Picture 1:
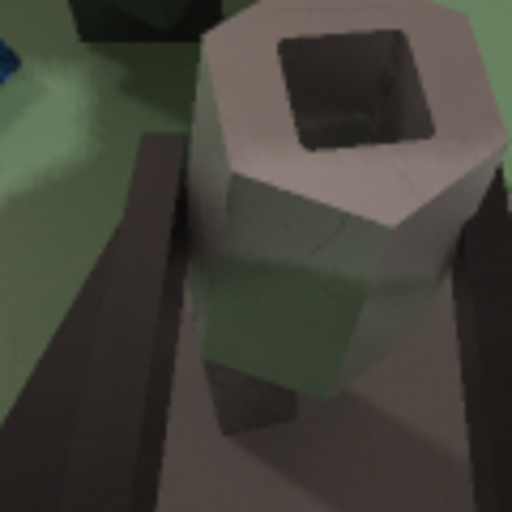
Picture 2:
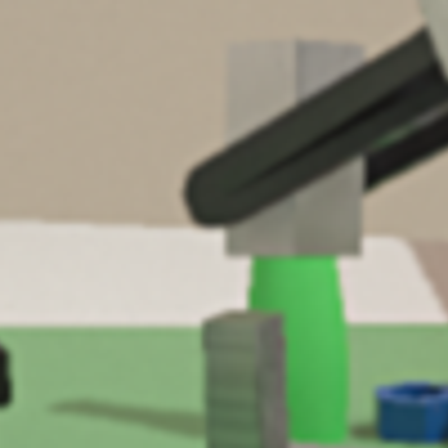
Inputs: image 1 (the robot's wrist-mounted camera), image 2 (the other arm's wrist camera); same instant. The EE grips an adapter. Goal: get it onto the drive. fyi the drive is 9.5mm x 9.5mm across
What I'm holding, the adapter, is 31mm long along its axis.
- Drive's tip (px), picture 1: [234, 280]
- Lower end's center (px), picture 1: [300, 285]
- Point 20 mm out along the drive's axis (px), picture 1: [219, 186]
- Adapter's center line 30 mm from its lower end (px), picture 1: [352, 97]
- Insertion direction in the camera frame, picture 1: [0.00, 0.46, 0.89]
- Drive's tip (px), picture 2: [243, 315]
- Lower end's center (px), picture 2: [291, 257]
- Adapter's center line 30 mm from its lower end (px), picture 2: [293, 55]
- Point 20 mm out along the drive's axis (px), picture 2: [238, 181]
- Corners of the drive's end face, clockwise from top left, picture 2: [199, 319], [230, 308], [286, 312], [257, 323]
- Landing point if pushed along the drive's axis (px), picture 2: [293, 311]
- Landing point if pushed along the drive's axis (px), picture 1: [301, 319]

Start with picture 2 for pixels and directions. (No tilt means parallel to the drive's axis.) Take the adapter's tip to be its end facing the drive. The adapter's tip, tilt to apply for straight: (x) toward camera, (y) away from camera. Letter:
y

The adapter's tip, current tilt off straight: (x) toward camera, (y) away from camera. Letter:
x

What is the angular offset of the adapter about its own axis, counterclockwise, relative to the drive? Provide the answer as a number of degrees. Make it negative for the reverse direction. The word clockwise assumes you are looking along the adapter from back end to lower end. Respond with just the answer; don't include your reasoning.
-2

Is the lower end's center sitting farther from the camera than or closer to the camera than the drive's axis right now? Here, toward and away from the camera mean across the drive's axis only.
Farther

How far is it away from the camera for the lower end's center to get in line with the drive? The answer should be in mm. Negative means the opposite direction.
-2.3

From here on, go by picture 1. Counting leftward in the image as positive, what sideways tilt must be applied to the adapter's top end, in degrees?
9°

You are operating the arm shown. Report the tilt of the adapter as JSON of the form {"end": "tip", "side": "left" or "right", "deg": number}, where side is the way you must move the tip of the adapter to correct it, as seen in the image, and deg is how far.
{"end": "tip", "side": "right", "deg": 9}

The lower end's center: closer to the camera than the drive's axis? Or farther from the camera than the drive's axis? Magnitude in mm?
Closer, 4.8 mm

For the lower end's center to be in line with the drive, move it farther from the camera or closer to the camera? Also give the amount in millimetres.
Farther, 4.8 mm
